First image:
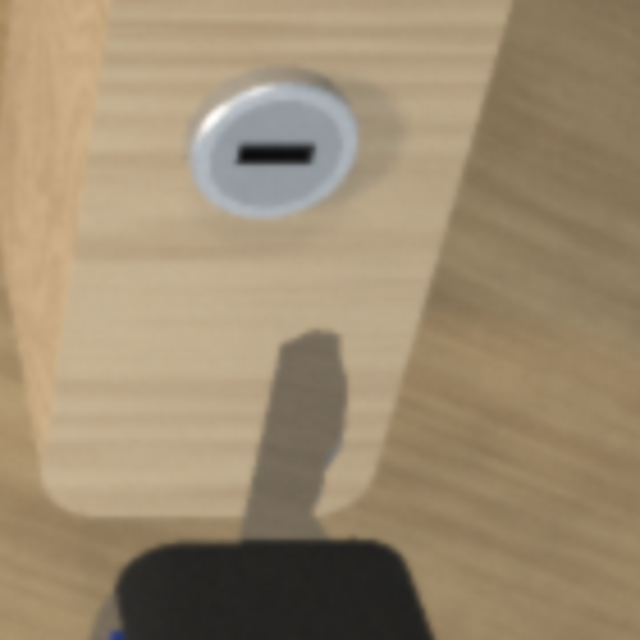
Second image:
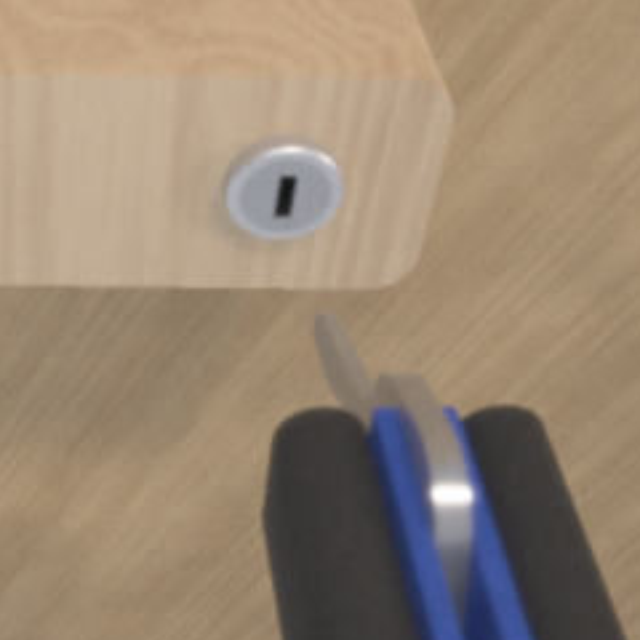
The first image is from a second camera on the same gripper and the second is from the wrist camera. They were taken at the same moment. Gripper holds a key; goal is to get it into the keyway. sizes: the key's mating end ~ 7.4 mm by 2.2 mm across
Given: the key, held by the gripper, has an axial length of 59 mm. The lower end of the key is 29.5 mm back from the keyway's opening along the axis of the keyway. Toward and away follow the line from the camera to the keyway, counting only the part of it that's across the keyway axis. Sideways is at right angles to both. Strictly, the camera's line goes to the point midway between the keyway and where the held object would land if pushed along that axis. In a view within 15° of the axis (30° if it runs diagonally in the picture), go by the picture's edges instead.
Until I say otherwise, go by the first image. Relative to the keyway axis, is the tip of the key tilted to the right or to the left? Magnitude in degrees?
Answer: Right, 18°
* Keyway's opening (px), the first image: (275, 154)
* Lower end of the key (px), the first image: (325, 340)
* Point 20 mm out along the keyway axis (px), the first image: (322, 275)
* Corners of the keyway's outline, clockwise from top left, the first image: (239, 144), (315, 144), (311, 165), (235, 165)
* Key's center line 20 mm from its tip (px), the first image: (297, 489)
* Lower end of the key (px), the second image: (321, 328)
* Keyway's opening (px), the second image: (285, 196)
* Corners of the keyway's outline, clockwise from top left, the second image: (280, 175), (298, 175), (290, 217), (273, 217)
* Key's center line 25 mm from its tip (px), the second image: (365, 421)
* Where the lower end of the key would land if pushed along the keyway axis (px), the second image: (287, 185)
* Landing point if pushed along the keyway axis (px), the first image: (256, 154)
